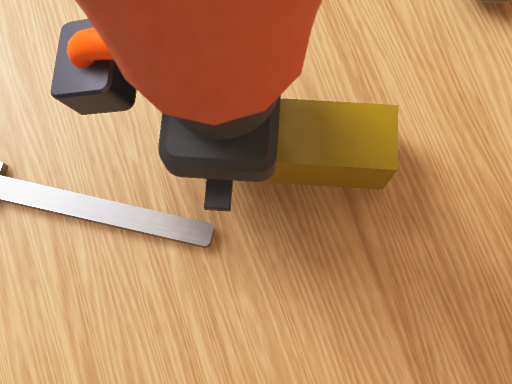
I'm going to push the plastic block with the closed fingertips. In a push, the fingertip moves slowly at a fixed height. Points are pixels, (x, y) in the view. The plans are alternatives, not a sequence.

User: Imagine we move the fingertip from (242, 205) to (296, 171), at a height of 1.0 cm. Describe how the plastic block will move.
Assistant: It slides, and turns clockwise by about 20° (seen from above).

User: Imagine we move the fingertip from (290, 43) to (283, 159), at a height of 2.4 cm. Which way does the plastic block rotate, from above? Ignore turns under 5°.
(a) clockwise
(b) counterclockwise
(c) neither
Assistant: b

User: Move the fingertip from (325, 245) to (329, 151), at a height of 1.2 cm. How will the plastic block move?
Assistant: It slides along with almost no turn.
